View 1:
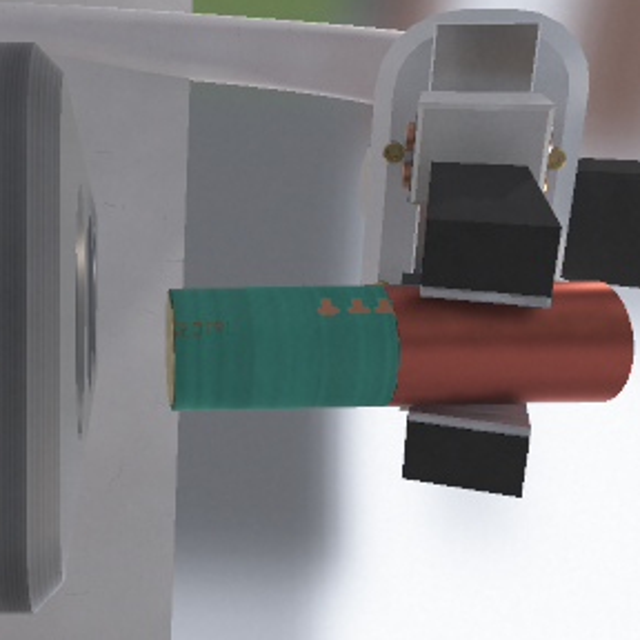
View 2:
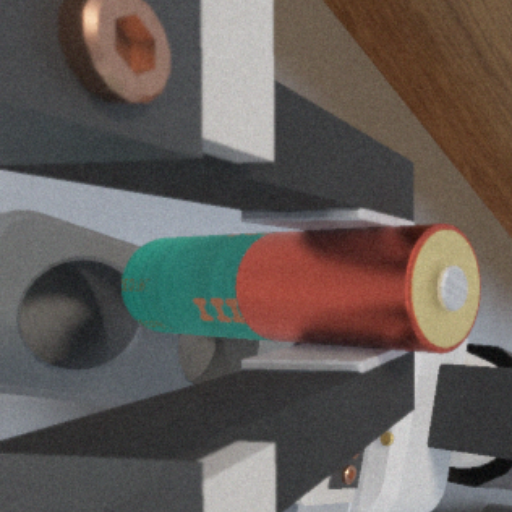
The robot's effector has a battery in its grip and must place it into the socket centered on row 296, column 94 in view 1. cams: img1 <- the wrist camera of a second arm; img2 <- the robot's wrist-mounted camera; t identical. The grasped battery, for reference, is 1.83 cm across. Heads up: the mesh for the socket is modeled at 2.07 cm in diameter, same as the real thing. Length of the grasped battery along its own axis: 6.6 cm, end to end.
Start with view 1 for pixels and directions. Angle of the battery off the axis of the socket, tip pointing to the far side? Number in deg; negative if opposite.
0

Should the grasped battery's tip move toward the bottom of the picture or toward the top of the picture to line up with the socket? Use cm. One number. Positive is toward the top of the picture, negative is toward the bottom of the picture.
0.81

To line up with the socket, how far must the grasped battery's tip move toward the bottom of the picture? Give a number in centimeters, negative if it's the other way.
-0.81

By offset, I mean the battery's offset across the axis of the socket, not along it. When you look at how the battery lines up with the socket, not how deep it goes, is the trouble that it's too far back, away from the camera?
No

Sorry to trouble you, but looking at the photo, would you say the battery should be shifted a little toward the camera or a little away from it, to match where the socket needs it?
away

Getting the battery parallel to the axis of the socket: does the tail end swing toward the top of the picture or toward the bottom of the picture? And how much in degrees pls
down, 1 degree

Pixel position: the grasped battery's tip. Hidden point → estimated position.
(168, 349)

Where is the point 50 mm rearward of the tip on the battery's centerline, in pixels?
(499, 343)

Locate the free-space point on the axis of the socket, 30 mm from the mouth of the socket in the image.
(283, 296)

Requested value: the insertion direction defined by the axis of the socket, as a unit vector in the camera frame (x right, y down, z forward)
[-1.00, 0.00, -0.02]

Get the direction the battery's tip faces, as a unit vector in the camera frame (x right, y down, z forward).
[-1.00, 0.02, -0.01]

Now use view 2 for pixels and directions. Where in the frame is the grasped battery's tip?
(169, 284)

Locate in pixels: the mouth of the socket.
(87, 314)

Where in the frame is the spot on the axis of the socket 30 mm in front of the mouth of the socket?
(185, 317)

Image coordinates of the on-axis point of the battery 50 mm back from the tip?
(367, 287)

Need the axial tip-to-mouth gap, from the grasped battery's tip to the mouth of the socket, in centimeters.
1.12 cm

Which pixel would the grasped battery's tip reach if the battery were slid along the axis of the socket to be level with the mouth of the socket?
(136, 285)

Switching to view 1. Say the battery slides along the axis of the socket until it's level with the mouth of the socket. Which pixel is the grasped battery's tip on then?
(93, 349)
